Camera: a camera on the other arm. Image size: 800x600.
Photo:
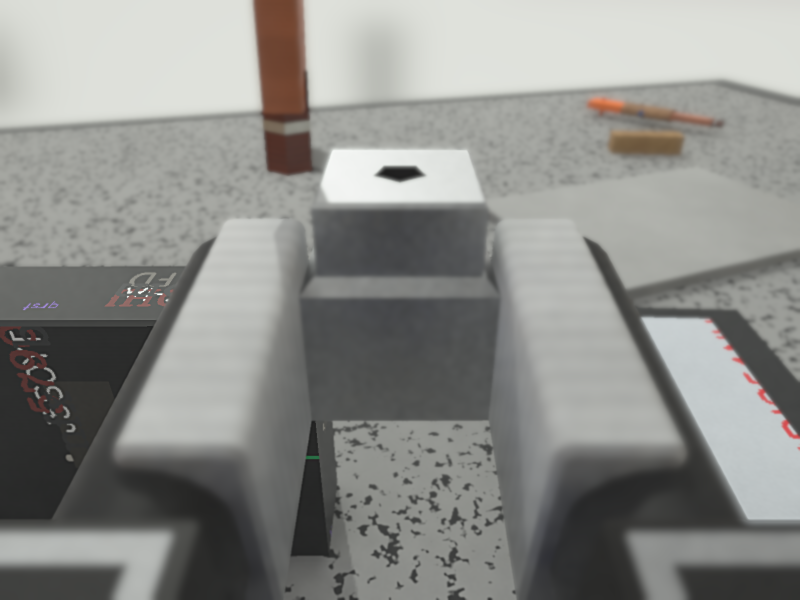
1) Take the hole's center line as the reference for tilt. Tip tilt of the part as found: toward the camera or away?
As found, the tip is tilted 2° toward the camera.

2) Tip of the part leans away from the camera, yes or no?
No

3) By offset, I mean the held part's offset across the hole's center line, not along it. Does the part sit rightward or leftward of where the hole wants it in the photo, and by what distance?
Leftward, 10.2 mm

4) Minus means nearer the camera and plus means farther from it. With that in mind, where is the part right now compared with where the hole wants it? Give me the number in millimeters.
+1.1 mm

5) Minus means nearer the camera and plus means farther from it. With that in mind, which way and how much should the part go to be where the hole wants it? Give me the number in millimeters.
-1.1 mm

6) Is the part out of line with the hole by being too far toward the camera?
No

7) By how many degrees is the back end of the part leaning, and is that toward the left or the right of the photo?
2°, toward the right.

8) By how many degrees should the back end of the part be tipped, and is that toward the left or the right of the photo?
2°, toward the left.

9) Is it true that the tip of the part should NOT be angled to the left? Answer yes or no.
yes
